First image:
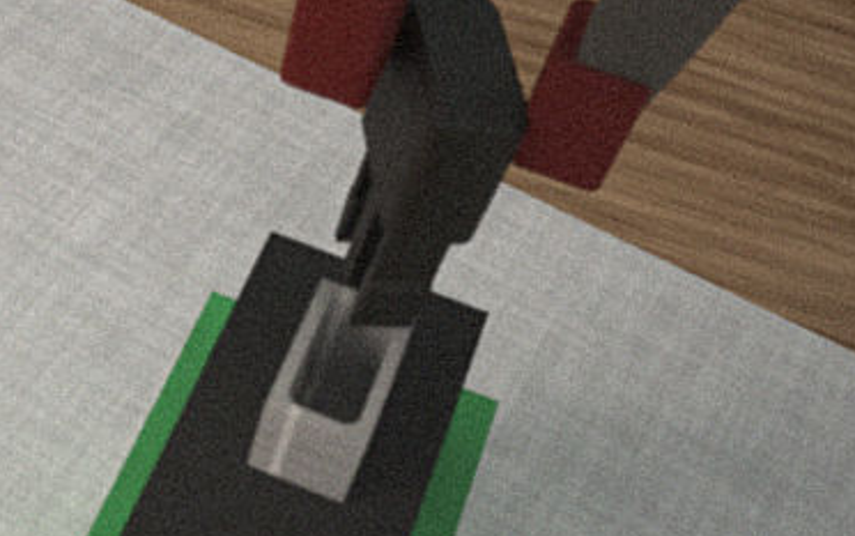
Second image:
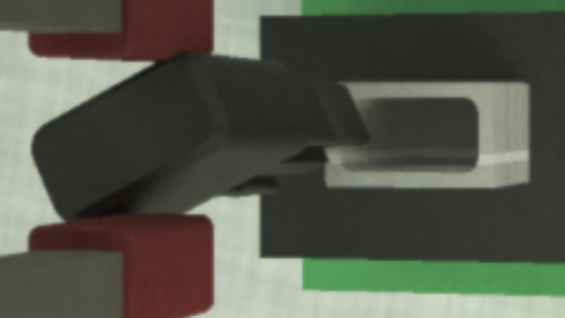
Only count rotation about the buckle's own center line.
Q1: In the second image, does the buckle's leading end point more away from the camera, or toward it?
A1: away

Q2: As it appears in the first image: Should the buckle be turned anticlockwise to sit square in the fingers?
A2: no

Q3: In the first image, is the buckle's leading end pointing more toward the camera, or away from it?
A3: away
